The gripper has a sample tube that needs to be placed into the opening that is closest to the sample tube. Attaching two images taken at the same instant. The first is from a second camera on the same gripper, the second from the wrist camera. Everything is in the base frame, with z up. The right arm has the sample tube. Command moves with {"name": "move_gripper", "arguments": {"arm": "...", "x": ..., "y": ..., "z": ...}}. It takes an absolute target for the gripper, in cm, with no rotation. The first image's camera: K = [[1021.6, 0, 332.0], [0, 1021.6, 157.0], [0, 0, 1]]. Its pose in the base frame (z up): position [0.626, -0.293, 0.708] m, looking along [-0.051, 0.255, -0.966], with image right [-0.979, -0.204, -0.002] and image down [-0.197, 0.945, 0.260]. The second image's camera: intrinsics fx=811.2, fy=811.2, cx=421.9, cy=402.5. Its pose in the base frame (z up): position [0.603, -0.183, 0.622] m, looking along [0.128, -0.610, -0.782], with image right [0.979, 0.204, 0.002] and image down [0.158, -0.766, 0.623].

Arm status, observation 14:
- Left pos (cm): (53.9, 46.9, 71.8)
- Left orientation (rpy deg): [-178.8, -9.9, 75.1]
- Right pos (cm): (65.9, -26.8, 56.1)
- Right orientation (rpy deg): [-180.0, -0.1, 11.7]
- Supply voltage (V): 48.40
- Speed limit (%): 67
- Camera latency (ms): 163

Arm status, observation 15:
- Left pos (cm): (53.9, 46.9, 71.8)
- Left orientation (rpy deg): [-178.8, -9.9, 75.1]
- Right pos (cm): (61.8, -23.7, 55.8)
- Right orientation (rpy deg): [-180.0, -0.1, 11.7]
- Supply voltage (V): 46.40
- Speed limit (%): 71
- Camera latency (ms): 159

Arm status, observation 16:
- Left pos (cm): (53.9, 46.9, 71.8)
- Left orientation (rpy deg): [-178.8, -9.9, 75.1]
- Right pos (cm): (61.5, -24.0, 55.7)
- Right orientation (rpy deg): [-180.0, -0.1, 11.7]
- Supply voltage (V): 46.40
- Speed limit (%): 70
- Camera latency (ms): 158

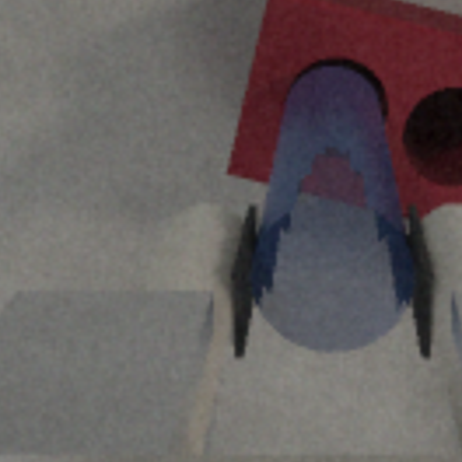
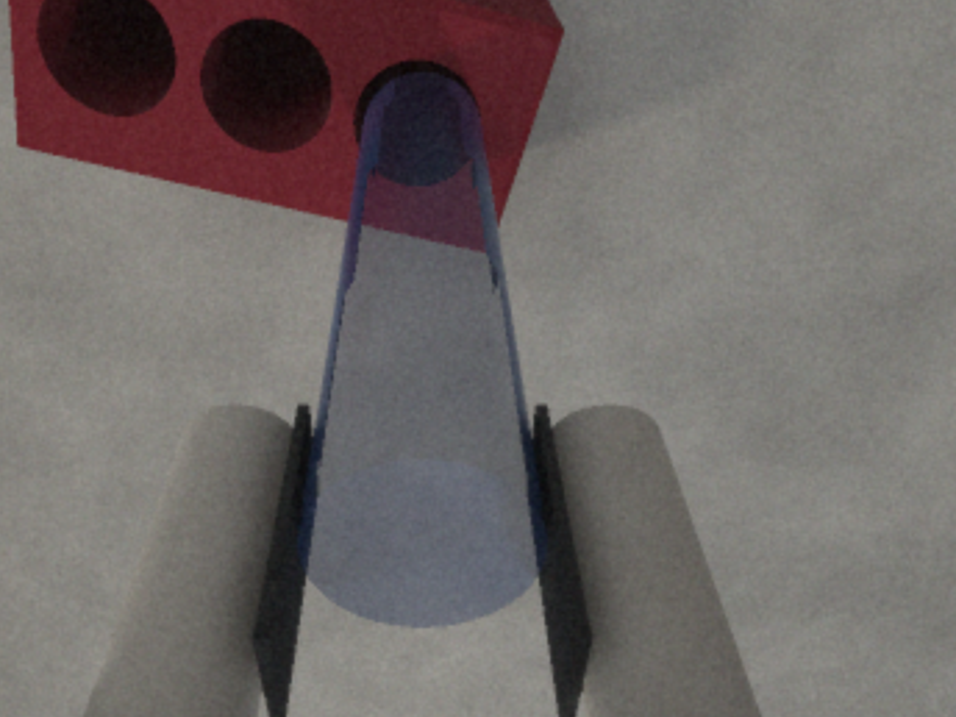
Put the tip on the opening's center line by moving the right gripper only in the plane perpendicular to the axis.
{"name": "move_gripper", "arguments": {"arm": "right", "x": 61.4, "y": -24.0, "z": 55.7}}

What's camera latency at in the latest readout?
158 ms
